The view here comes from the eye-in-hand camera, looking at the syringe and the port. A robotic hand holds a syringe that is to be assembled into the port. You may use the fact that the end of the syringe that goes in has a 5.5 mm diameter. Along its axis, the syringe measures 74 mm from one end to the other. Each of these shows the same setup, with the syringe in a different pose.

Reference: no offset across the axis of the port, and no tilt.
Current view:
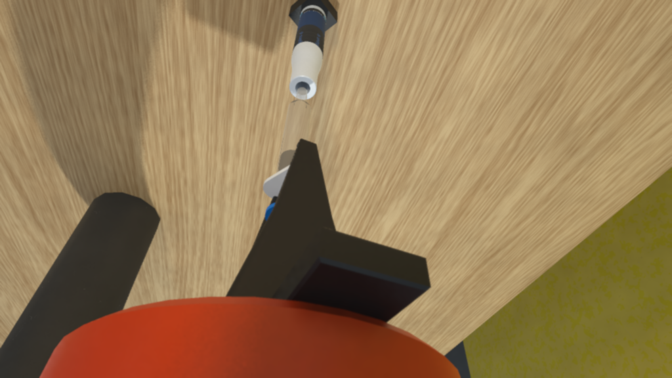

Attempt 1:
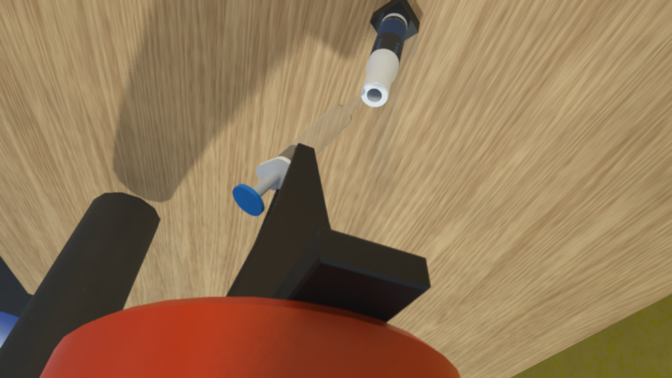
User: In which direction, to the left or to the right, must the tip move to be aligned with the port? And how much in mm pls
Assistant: Right, 6.3 mm

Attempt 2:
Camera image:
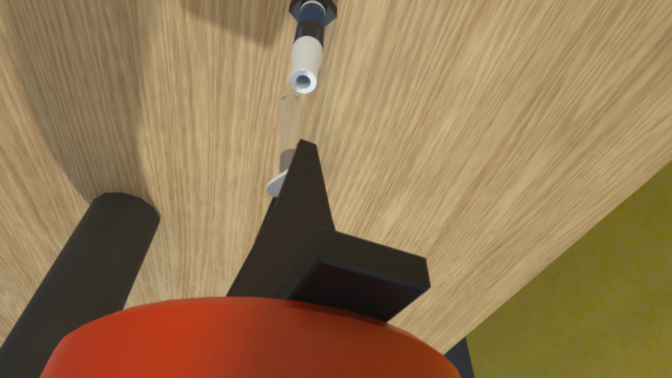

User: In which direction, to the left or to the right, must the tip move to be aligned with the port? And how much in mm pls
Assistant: Right, 5.3 mm

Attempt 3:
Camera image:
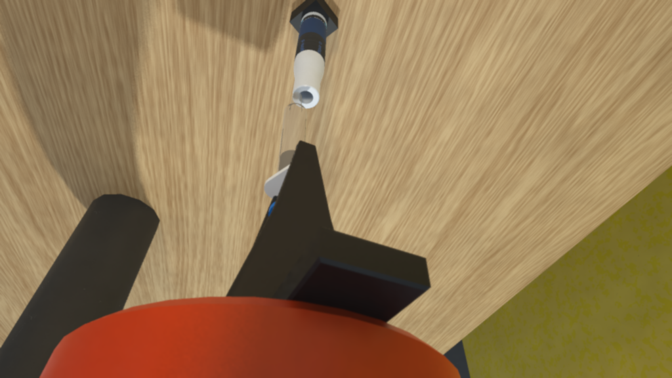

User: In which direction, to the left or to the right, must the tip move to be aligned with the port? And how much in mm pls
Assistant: Right, 4.0 mm

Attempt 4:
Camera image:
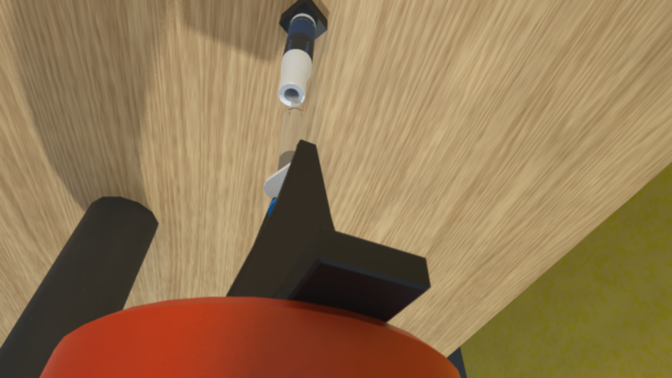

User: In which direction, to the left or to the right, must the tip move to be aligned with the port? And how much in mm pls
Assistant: Left, 2.6 mm

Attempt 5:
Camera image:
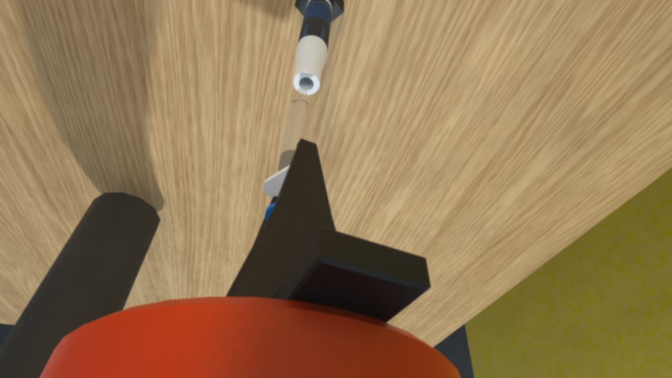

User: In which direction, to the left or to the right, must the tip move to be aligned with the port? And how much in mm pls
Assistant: Right, 1.2 mm

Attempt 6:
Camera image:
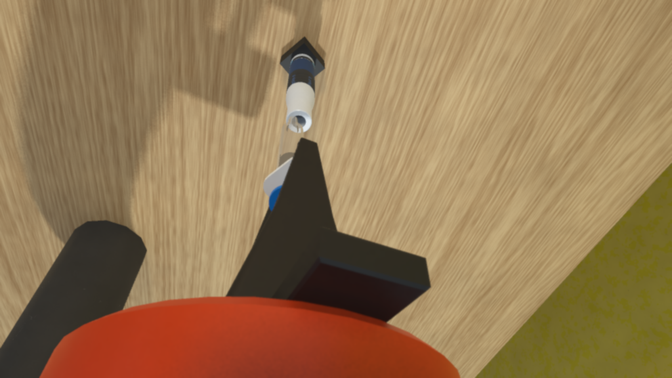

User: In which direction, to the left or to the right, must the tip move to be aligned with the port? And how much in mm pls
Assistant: Right, 2.8 mm

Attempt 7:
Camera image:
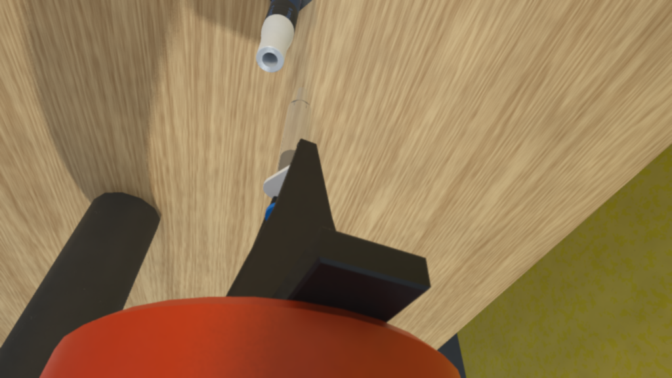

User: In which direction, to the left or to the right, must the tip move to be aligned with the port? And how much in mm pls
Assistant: Left, 16.7 mm
